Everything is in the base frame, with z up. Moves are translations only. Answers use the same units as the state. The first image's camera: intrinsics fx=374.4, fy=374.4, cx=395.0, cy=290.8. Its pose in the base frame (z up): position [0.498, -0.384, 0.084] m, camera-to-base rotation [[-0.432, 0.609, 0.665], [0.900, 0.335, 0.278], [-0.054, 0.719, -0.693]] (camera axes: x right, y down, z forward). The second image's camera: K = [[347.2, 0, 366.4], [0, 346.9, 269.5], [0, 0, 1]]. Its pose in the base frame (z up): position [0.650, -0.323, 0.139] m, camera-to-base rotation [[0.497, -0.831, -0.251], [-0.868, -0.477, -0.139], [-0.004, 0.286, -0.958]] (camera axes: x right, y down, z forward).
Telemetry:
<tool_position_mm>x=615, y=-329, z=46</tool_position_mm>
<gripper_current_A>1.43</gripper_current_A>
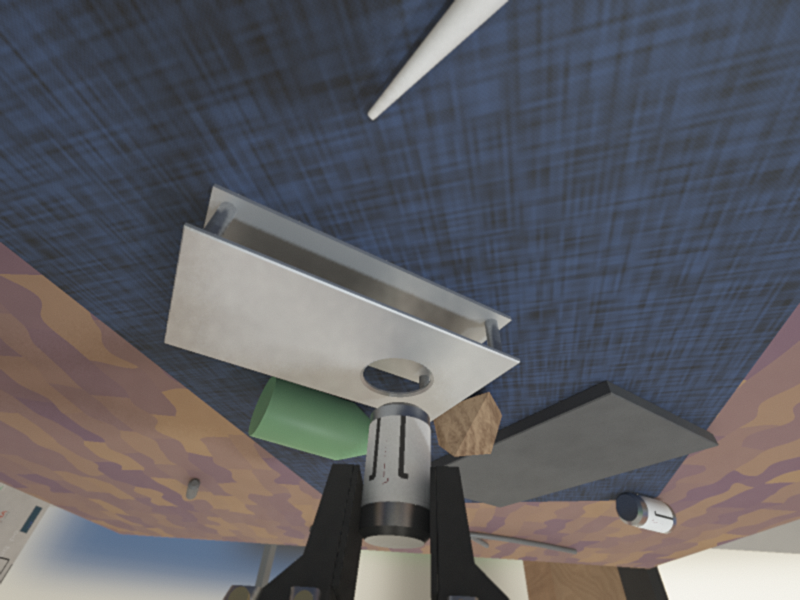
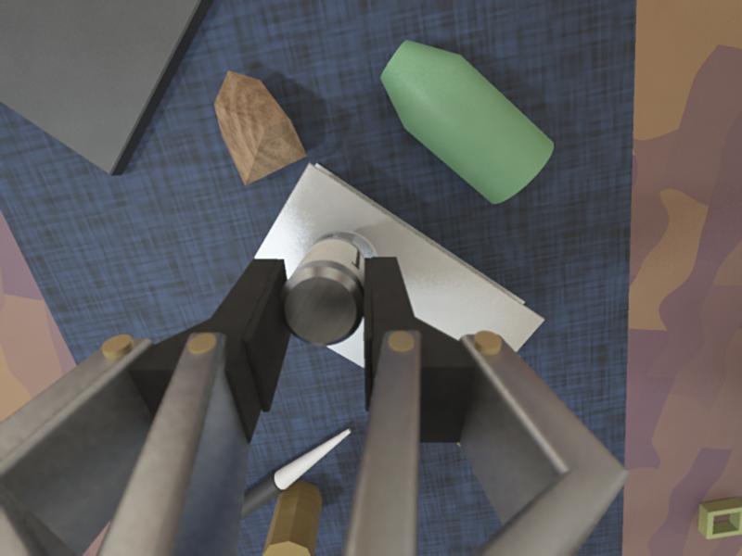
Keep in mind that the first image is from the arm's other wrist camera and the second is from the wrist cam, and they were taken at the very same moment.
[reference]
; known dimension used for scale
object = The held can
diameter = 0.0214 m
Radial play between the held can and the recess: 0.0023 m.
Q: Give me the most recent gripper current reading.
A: 1.43 A

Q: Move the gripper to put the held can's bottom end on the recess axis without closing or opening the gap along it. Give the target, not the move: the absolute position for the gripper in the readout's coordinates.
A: x=613, y=-332, z=46
